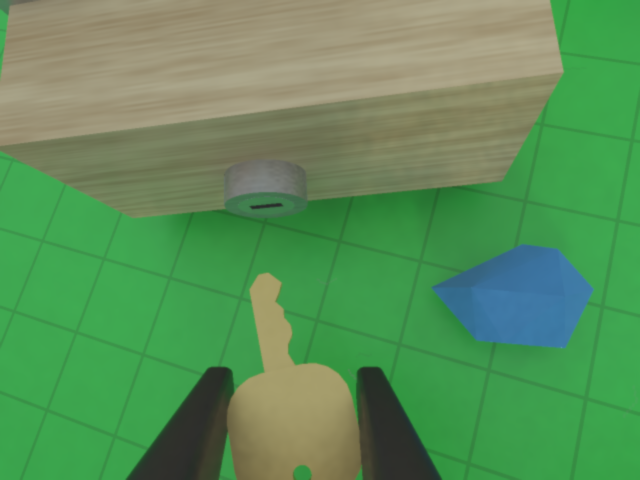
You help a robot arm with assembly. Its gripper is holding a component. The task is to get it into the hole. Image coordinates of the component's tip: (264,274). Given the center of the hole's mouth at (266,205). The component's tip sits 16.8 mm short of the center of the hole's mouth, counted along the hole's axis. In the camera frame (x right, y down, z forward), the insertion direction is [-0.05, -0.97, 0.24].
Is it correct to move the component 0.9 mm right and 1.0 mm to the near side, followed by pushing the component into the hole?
Not yet. Tilt the component's tail end 10° left and 3° to the far side, pivoting on its tip. Roll it 10° counterclockwise, as seen from its tail end. Then make that move, and slide it straight in.

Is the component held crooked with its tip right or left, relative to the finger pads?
left
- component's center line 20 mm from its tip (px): (280,359)
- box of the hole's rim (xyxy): [248, 202, 283, 209]
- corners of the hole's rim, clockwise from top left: (248,205), (280,202), (283,206), (252,209)
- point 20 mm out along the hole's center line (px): (268,287)
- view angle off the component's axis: 77°
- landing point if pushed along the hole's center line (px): (262,207)
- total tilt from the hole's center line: 10°
